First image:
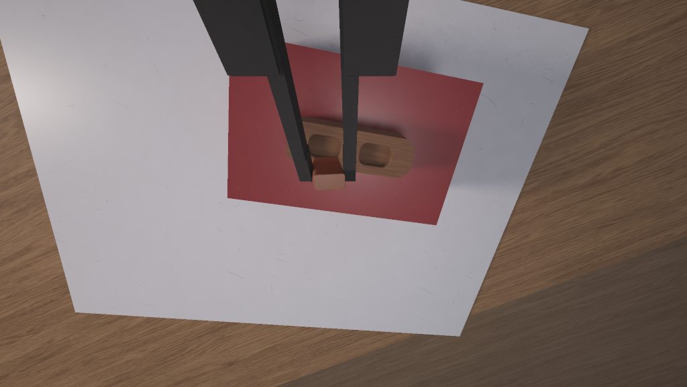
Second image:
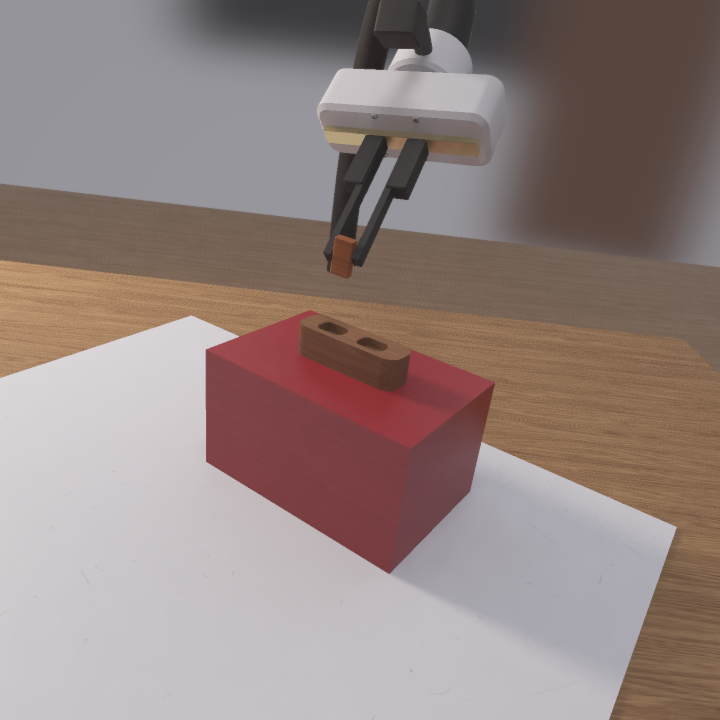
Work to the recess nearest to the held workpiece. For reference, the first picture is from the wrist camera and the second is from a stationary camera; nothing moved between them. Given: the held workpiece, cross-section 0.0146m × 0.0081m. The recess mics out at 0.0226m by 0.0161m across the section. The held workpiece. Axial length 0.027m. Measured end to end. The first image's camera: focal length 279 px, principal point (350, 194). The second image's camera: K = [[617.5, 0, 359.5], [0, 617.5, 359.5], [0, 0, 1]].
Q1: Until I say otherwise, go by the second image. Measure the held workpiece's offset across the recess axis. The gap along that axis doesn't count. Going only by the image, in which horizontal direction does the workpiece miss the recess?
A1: Rightward
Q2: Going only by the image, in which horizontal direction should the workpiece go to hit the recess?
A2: Leftward
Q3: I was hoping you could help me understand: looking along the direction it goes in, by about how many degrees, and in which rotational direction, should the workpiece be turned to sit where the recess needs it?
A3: 10° clockwise
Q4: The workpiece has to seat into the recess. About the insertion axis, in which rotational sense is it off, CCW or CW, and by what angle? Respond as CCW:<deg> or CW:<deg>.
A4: CCW:10
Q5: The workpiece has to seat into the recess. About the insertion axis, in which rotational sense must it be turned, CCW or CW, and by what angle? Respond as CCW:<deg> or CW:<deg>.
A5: CW:10
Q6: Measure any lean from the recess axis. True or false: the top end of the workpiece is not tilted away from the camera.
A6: True
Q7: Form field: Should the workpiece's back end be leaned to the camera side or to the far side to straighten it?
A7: The back end should be leaned 4° to the far side.
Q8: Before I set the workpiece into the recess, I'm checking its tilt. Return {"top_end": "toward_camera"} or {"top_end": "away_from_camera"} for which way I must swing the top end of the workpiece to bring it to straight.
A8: {"top_end": "away_from_camera"}
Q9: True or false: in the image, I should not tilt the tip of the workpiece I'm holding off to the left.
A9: True
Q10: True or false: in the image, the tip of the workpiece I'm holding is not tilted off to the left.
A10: False
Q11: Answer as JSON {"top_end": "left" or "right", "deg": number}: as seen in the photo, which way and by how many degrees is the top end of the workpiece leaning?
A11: {"top_end": "right", "deg": 3}
